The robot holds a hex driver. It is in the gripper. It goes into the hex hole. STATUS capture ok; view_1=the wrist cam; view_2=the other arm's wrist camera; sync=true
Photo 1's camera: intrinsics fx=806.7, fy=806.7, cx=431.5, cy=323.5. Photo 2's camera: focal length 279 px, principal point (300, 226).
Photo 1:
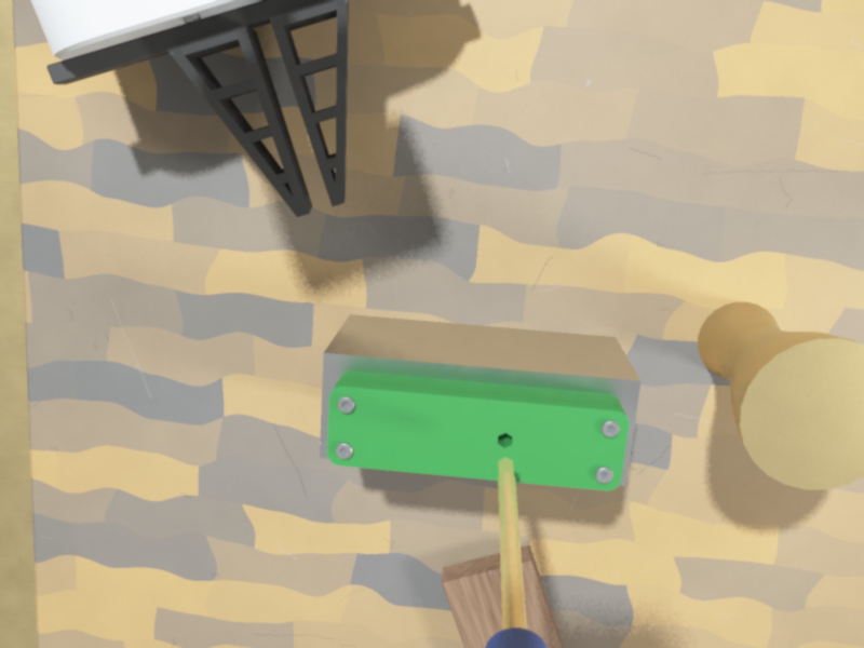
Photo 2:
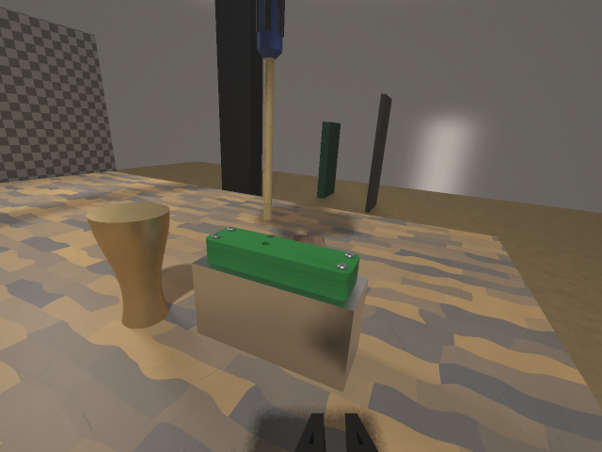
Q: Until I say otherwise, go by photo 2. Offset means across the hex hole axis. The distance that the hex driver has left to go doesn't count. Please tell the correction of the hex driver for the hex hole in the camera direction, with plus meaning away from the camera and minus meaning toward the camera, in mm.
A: -0.9 mm

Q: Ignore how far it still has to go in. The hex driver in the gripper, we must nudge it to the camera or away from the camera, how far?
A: To the camera, 0.9 mm.

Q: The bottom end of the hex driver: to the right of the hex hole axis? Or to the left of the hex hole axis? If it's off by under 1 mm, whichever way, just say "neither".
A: neither

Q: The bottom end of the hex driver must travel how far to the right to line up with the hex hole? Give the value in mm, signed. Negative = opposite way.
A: -0.6

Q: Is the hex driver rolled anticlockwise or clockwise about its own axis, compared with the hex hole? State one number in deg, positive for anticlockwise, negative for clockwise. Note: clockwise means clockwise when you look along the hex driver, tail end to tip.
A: +8

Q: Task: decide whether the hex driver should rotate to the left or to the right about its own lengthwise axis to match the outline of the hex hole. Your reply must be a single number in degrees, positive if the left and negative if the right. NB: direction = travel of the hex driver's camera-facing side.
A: +8

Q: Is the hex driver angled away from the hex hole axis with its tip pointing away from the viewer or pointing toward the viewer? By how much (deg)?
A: 0 degrees
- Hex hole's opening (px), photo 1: (505, 440)
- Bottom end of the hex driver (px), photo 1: (505, 464)
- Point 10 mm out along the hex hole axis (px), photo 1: (505, 453)
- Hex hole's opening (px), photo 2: (265, 243)
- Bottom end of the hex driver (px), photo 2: (267, 219)
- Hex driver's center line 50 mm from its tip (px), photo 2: (268, 127)
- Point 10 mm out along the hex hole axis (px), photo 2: (266, 227)
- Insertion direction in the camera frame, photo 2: [-0.06, 0.94, 0.33]
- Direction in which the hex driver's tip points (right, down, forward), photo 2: [-0.06, 0.94, 0.33]
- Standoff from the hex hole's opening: 15.0 mm
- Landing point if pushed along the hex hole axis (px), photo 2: (266, 243)
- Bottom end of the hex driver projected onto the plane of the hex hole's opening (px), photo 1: (504, 443)
